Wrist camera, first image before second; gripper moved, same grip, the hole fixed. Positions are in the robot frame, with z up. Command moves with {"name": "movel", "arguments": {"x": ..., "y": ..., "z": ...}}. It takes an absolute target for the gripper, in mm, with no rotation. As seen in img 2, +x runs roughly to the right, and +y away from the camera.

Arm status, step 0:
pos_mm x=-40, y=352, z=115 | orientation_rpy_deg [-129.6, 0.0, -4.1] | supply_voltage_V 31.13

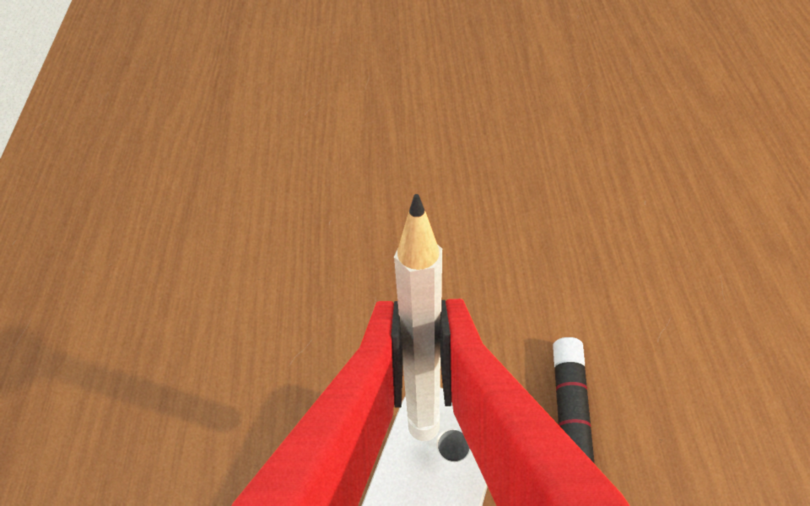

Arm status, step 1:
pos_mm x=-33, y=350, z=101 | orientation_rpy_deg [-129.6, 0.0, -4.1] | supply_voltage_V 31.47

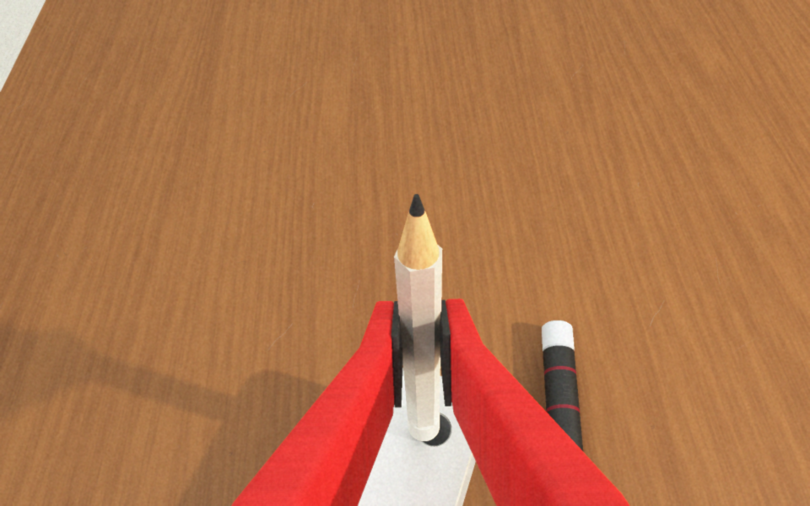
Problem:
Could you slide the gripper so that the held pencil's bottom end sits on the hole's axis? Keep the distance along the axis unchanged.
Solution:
{"name": "movel", "arguments": {"x": -30, "y": 349, "z": 101}}

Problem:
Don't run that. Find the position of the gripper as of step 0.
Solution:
x=-40, y=352, z=115
